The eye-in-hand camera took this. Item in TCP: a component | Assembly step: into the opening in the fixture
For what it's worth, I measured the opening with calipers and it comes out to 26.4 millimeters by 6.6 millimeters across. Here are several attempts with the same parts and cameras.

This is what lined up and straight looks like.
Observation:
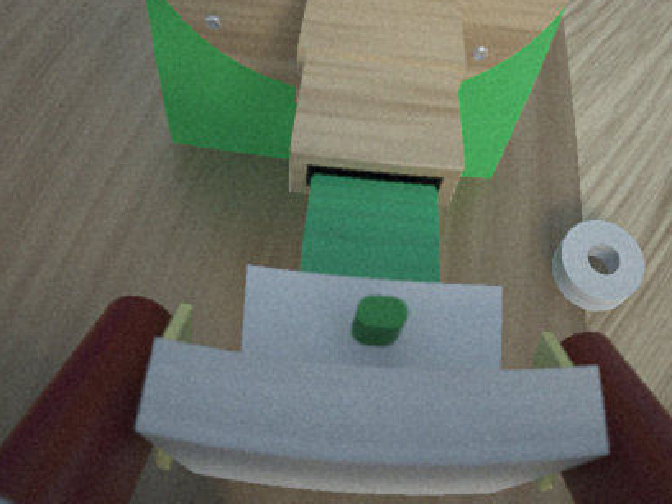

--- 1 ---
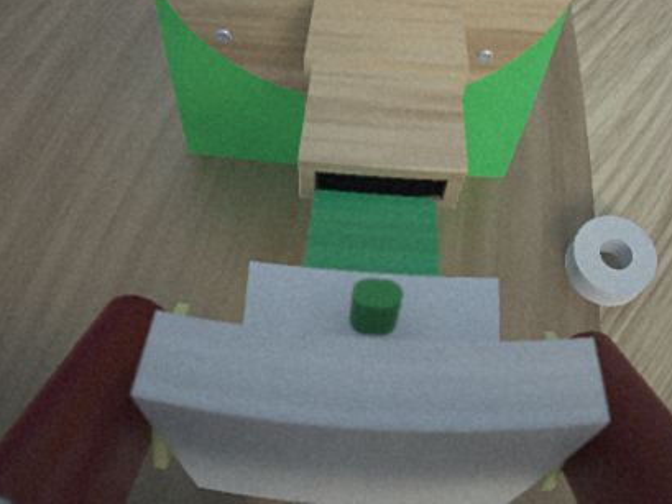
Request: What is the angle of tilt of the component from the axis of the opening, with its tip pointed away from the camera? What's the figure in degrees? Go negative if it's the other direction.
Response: +8

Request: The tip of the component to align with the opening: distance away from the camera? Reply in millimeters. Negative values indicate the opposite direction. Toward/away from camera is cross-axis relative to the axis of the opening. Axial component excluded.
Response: -1.6

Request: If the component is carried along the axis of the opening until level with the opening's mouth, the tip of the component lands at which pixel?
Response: [374, 190]
